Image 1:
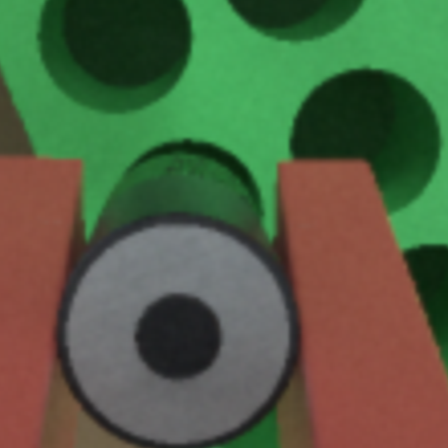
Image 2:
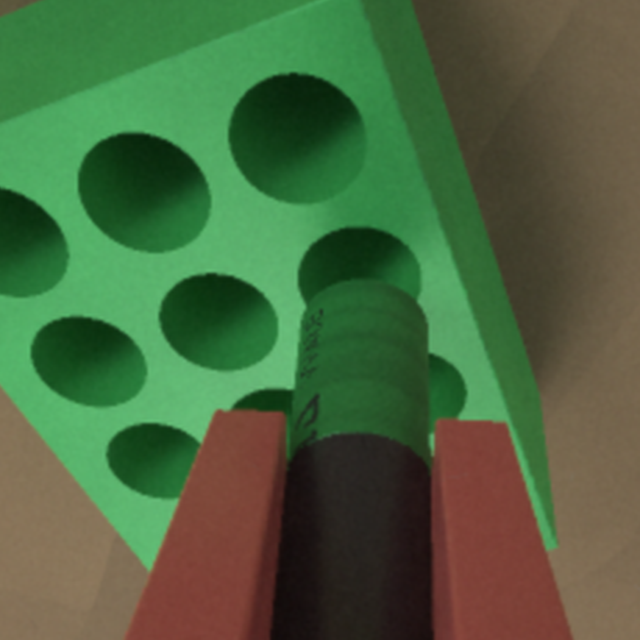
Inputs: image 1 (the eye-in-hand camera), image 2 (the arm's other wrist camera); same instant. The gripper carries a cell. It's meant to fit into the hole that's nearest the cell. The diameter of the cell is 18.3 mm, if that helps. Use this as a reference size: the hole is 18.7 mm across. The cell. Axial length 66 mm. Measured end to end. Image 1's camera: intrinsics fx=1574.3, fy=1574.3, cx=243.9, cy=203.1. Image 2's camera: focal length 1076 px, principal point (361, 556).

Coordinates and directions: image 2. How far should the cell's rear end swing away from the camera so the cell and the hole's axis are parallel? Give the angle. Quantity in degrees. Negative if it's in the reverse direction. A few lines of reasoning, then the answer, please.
If it were straight, the cell would be seen about 37° from end-on
It's seen about 40° from end-on
Its rear end leans 40 - 37 = 3° away from the camera, so its leading end points towards the camera
Final answer: -3
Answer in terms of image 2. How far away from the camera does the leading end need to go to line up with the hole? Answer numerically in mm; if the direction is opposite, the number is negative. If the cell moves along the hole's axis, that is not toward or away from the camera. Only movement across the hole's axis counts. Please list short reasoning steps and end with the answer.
Leading end at (364, 330), hole at (359, 281)
Gap along the axis ≈ 11.9 mm
Pushed straight in, it lands at (366, 281)
Its miss has a component of 0.9 px towards the camera
Scale that way ≈ 5.67 px/mm
Offset = 0.9 / 5.67 = 0.2 mm
Final answer: 0.2
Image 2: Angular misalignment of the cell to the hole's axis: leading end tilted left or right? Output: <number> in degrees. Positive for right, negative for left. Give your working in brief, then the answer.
Leading end at (364, 330)
50 mm back along its center line: (352, 618)
If it were straight, that would be at (351, 605)
The difference has a component of 1.8 px right
At about 8.87 px/mm, that's 1.8 / 8.87 = 0.2 mm
Its rear end leans asin(0.2 / 50) = 0° that way
Final answer: 0
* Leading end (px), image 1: (179, 232)
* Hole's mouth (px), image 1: (187, 214)
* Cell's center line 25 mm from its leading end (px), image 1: (179, 261)
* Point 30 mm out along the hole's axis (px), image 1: (189, 259)
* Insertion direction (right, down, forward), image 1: [-0.04, -0.15, 0.99]
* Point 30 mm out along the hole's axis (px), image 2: (352, 415)
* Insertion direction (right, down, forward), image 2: [0.03, -0.75, 0.66]
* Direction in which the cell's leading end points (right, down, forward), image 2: [0.03, -0.79, 0.62]
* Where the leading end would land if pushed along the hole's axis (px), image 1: (179, 216)
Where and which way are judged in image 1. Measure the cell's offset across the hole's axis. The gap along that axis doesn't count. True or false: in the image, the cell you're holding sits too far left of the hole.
True
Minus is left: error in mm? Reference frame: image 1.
-1.0 mm
